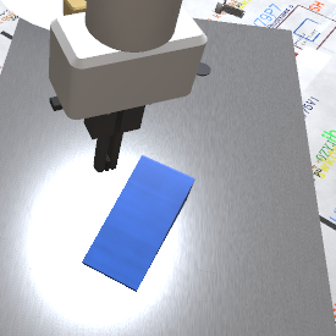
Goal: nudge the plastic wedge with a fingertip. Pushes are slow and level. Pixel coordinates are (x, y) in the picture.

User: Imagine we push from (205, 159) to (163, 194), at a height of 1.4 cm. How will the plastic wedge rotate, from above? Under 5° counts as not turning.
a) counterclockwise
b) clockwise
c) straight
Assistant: c
